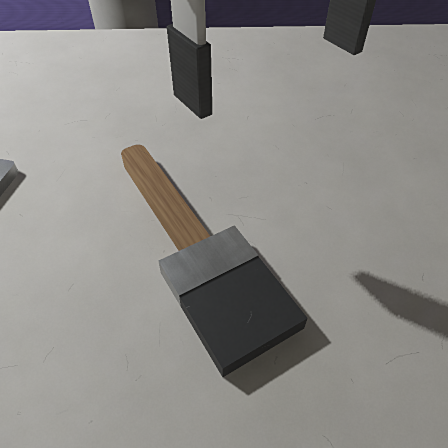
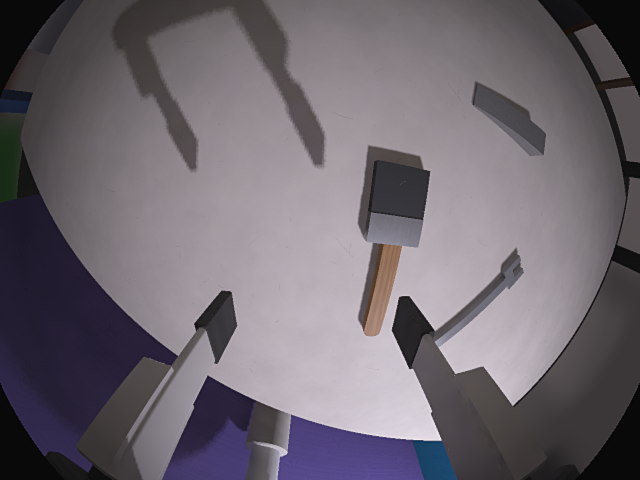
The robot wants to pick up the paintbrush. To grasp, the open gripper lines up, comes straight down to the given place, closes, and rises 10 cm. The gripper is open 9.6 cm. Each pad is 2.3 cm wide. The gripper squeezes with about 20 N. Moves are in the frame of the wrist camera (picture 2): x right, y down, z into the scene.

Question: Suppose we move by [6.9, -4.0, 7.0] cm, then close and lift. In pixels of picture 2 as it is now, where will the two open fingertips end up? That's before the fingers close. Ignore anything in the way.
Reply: [341, 242] and [437, 245]

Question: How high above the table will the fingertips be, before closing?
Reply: 0.9 cm

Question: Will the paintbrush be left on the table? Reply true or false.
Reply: false
